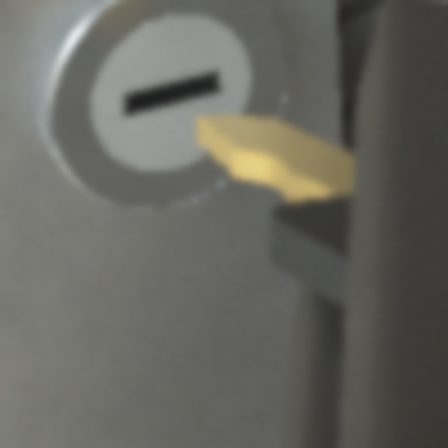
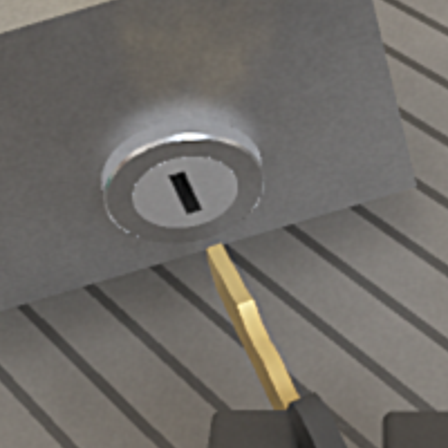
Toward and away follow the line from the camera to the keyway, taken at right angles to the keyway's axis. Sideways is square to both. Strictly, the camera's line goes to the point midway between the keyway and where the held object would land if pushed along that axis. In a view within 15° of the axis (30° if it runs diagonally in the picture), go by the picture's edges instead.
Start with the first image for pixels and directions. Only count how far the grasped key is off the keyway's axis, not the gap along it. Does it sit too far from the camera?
No.

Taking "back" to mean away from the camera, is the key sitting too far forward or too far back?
too far forward

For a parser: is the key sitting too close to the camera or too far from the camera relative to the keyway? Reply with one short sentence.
It is too close to the camera.

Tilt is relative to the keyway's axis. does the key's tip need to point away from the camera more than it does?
no

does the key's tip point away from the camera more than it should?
yes

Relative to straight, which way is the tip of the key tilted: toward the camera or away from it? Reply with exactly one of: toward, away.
away

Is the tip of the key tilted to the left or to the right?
The tip is tilted to the left.

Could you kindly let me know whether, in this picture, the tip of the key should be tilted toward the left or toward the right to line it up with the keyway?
The tip should be tilted toward the right.

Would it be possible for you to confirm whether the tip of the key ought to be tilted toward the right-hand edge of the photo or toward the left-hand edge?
It ought to be tilted toward the right-hand edge.

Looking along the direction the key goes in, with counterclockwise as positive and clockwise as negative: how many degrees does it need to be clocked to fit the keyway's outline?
12°

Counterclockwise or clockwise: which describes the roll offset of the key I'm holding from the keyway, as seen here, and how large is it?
Clockwise, 12°.
